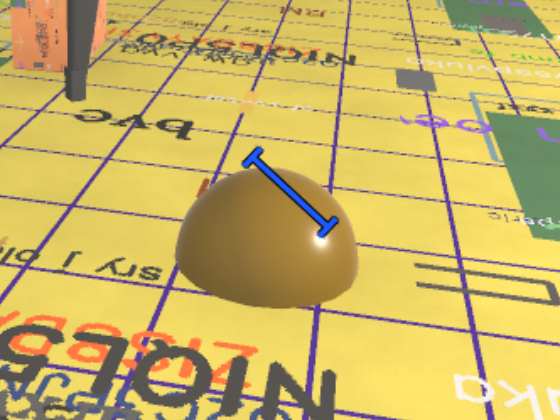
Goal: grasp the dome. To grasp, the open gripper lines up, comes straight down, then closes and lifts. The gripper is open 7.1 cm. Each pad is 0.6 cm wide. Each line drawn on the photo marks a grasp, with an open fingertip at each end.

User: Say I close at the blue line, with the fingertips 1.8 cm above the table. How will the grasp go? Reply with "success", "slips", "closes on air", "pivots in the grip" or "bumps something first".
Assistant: bumps something first
